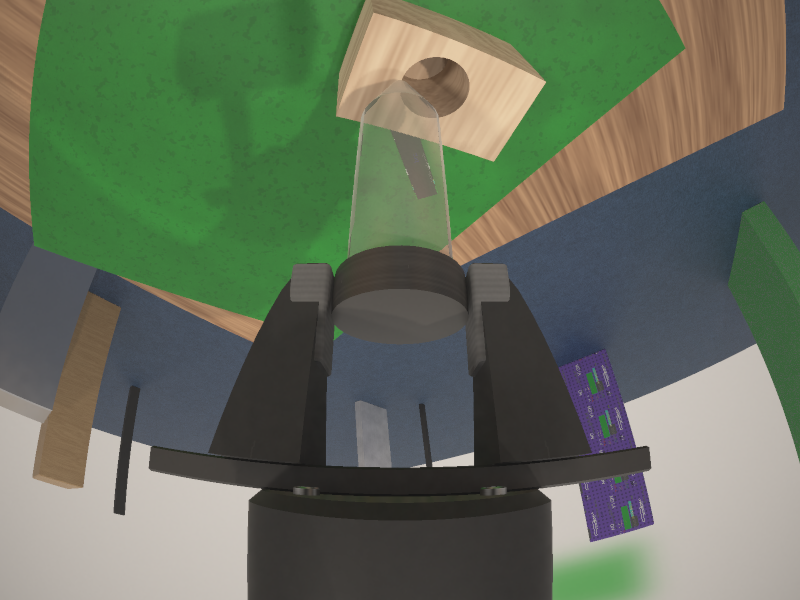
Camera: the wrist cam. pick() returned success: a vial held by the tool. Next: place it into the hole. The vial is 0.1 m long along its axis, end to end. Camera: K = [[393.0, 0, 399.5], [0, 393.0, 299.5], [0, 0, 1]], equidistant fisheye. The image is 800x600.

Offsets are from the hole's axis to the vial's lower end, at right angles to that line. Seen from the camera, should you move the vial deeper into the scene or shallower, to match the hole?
Deeper
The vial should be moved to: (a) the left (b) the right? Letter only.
b
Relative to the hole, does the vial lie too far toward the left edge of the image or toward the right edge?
It lies too far toward the left edge.
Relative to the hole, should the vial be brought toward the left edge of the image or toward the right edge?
It should be brought toward the right edge.
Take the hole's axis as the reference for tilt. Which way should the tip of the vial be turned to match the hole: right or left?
Left
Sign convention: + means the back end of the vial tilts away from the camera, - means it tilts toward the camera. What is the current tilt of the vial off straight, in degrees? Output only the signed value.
+6
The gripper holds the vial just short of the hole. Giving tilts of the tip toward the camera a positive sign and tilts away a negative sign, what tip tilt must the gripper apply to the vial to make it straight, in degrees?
-6°
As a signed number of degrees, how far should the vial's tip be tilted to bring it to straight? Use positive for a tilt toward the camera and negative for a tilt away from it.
-6°
